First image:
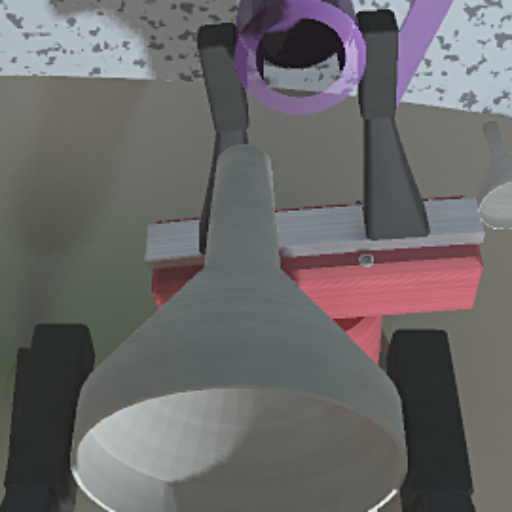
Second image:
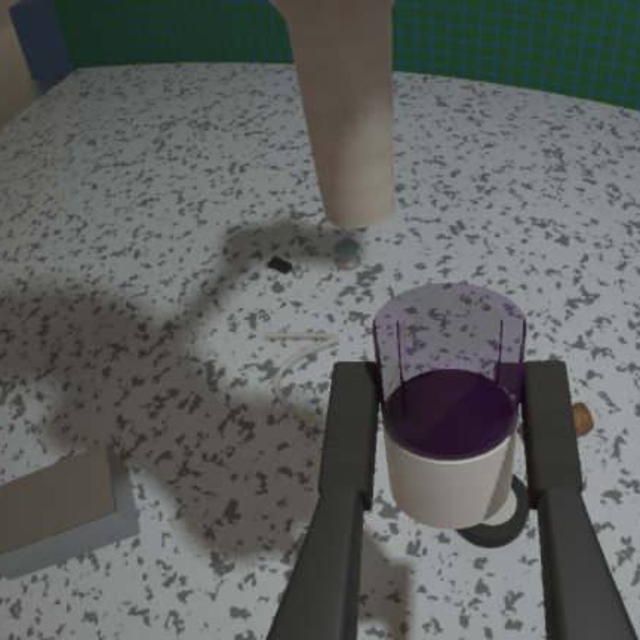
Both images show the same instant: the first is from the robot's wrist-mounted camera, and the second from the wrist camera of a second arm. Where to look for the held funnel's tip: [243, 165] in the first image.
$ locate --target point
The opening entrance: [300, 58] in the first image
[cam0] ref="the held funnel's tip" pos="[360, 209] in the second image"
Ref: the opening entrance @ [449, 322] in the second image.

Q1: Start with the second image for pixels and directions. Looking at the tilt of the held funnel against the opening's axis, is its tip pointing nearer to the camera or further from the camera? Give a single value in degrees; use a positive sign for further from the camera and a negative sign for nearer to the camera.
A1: 6
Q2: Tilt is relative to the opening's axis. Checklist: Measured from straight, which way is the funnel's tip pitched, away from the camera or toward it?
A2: The tip is pitched 6° away from the camera.
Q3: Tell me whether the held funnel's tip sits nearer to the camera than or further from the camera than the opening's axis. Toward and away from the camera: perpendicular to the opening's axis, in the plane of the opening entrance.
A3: Nearer
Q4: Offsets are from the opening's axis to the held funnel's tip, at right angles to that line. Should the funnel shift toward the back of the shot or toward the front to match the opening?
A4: Toward the back
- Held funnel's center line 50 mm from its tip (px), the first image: [240, 349]
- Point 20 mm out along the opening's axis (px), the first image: [305, 97]
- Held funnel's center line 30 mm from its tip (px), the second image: [340, 33]
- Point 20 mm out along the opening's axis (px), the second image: [449, 235]
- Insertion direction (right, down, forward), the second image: [-0.01, 0.77, 0.64]
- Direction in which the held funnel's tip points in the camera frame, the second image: [0.01, 0.70, 0.72]
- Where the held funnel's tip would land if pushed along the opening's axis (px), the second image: [373, 353]
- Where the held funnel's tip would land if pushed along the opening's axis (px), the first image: [244, 99]
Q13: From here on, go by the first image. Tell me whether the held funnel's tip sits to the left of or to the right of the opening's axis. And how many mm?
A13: Left, 14.2 mm
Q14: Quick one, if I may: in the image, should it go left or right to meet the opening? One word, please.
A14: right
